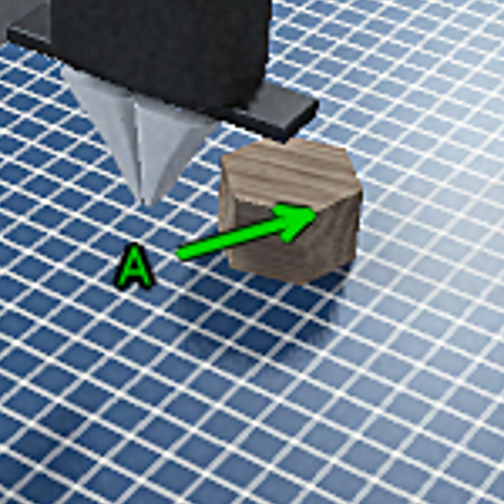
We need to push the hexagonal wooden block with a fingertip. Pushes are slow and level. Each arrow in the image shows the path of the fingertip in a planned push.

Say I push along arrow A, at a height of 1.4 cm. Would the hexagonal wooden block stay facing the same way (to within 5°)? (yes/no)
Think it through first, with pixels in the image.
The push goes from (181, 253) to (307, 215).
In the image, it goes mostly right.
The center of mass is at (288, 207).
The push's line passes below the center of mass.
Pushing right, below the center of mass, turns it counterclockwise.
Answer: no
